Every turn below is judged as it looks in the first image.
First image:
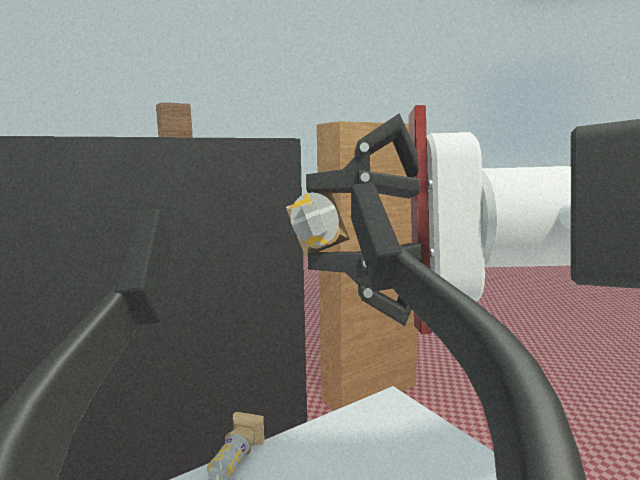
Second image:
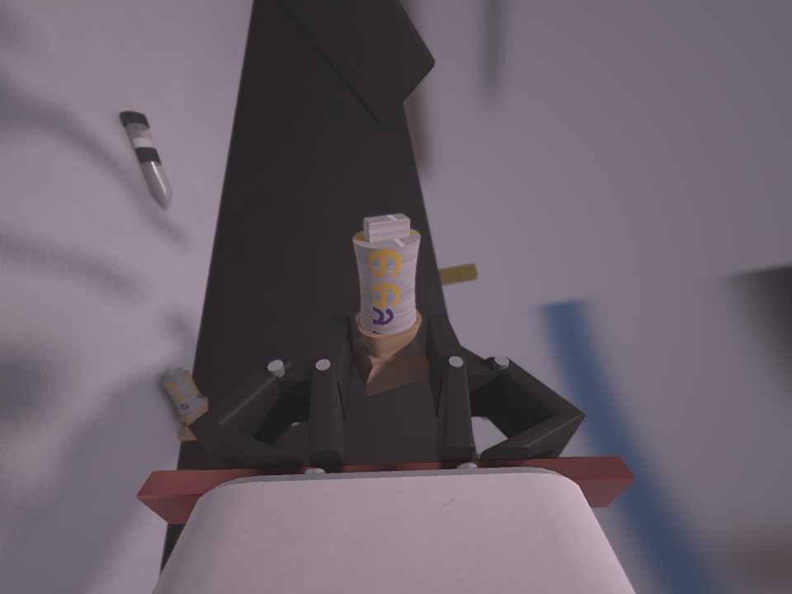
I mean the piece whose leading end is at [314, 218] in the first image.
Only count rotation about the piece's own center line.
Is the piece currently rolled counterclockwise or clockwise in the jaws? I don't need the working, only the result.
counterclockwise
